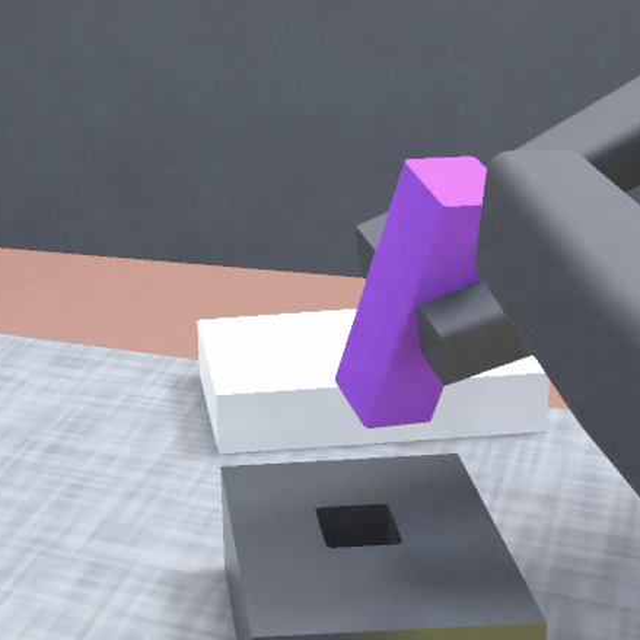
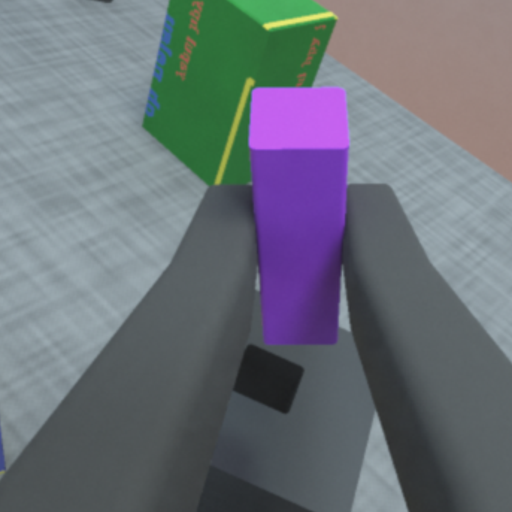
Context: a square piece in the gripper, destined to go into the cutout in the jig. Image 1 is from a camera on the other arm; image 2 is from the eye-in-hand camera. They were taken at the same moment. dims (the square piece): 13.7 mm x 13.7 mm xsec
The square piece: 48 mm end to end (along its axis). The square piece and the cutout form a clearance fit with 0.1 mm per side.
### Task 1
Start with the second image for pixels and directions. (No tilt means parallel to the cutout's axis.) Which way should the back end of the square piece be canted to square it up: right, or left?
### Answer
It should be canted right.

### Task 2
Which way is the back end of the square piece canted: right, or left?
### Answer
It's canted left.

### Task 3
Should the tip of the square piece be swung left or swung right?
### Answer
It should be swung left.

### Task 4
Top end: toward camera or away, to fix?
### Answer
away

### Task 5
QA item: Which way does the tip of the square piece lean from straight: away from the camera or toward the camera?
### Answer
The tip leans 12.9° away from the camera.

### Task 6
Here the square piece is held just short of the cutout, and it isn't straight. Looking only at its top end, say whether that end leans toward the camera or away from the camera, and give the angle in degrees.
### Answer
Toward the camera, 12.9°

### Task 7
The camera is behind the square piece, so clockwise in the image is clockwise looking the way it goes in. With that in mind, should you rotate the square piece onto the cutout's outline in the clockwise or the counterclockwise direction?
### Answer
Rotate it in the clockwise direction.

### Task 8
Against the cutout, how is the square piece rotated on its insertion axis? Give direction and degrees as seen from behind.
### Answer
Anticlockwise 17.6°

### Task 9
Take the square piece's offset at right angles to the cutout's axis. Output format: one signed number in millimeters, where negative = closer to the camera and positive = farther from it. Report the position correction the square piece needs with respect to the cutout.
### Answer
4.6

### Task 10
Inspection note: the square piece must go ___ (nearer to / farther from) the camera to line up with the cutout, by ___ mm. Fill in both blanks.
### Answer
Farther from, 4.6 mm
